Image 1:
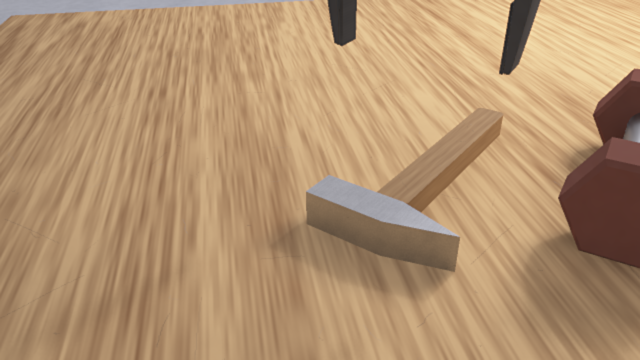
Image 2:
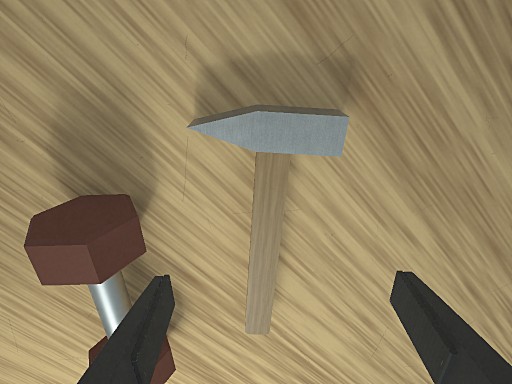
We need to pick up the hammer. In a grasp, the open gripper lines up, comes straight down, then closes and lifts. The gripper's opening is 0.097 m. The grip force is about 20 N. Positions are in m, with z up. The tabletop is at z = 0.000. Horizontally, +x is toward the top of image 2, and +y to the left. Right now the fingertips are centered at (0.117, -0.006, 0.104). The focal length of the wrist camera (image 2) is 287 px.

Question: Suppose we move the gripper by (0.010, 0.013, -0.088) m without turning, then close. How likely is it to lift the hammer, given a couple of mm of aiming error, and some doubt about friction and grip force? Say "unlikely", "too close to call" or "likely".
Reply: too close to call
